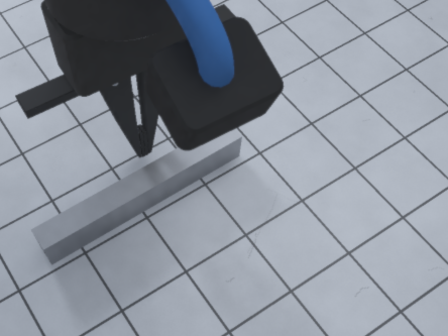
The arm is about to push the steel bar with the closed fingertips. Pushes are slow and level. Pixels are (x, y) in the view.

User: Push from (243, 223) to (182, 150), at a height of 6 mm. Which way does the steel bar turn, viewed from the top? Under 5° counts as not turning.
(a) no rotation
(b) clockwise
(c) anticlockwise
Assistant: c
